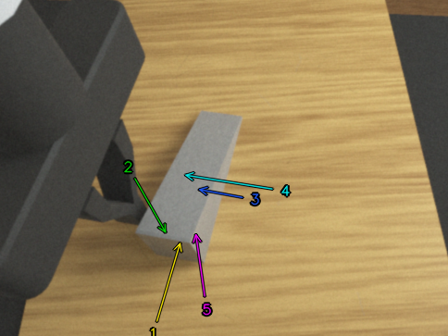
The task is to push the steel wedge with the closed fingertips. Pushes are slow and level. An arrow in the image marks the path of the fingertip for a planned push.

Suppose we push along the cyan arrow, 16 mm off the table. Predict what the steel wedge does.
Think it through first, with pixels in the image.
The push goes from (272, 189) to (185, 175).
In the image, it goes mostly left.
The center of mass is at (192, 193).
The push's line passes above the center of mass.
Pushing left, above the center of mass, turns it counterclockwise.
Answer: It slides, and turns counterclockwise by about 40° (seen from above).
